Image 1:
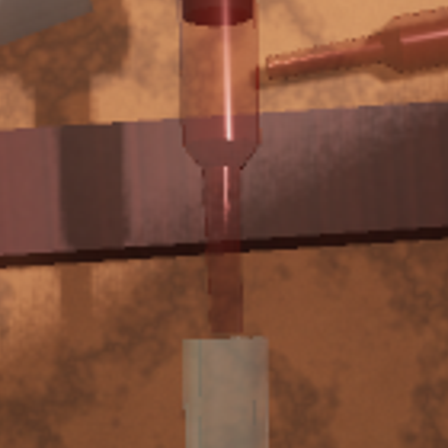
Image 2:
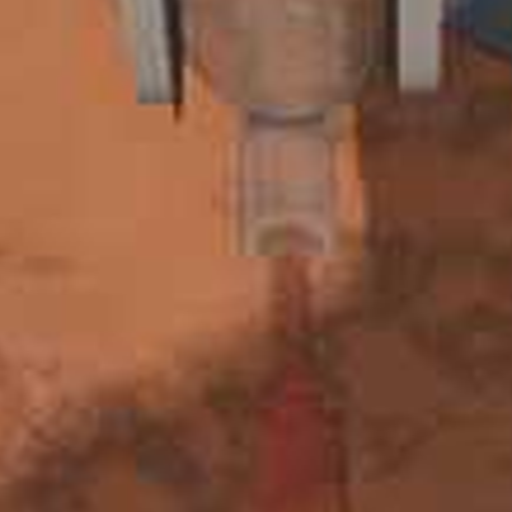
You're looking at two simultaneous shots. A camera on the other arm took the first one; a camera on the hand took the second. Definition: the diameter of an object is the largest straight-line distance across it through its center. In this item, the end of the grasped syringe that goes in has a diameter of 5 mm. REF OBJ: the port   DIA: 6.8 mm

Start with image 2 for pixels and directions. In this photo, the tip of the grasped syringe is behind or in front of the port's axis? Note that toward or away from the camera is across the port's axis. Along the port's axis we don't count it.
behind
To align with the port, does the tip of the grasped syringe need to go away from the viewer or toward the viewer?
toward
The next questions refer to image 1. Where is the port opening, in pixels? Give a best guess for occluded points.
[225, 338]
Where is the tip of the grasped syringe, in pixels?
[226, 332]
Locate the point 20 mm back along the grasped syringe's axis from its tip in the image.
[222, 172]
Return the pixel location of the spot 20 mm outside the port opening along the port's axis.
[222, 175]
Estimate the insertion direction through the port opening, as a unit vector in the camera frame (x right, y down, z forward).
[0.02, 1.00, 0.09]
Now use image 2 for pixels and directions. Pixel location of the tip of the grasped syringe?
[288, 268]
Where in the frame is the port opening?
[289, 246]
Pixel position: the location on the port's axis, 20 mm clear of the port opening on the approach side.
[293, 387]
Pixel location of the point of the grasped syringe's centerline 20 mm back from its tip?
[294, 409]
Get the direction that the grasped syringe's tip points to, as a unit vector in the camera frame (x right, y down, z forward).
[-0.04, -0.80, 0.60]
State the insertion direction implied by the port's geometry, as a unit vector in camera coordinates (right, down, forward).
[-0.03, -0.79, 0.61]
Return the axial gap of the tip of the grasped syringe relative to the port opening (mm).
0.7
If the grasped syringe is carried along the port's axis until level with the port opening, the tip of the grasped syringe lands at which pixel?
[288, 263]
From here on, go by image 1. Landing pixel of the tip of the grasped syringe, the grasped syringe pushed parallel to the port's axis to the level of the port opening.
[226, 338]
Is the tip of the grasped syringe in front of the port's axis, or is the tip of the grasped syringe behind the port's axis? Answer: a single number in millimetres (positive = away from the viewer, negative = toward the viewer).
2.4
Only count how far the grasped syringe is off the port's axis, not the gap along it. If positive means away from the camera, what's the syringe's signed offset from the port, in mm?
+2.4 mm
